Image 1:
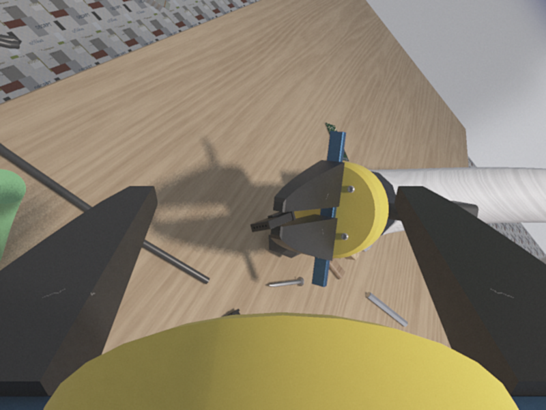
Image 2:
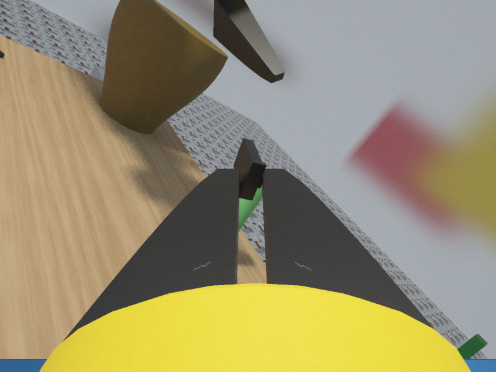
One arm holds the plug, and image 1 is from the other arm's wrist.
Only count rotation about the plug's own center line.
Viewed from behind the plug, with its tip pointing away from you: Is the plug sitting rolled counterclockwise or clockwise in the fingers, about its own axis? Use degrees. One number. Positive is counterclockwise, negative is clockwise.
-19
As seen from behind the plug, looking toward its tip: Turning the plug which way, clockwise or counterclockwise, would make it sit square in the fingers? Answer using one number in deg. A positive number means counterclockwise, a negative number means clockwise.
19
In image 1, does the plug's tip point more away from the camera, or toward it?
Toward
